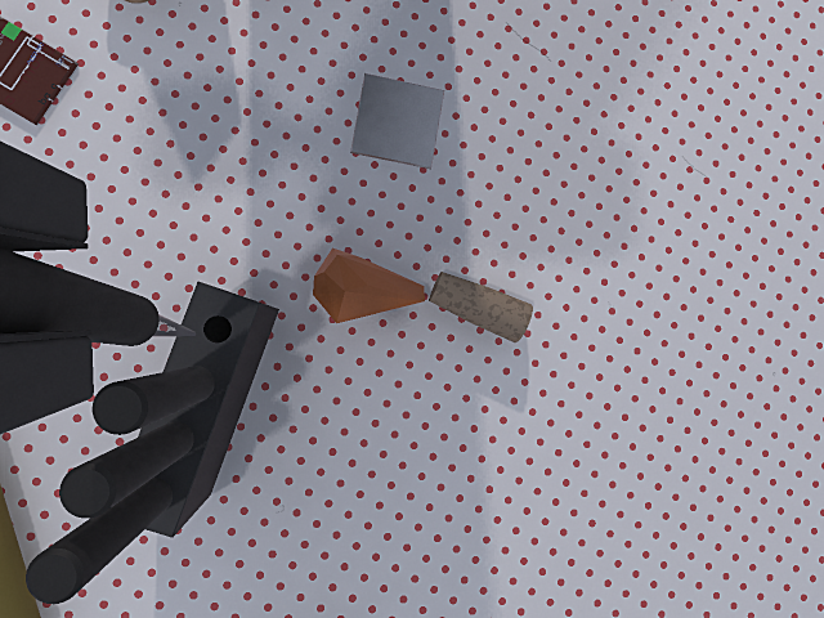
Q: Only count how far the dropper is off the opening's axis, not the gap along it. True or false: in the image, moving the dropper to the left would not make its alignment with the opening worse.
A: False
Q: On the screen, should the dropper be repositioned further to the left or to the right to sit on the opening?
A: It should be repositioned further to the right.
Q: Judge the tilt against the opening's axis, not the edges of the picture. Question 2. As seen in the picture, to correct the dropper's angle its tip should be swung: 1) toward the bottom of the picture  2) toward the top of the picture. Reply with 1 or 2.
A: 2
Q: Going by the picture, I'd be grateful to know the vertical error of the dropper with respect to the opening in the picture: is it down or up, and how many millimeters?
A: Down, 1.5 mm
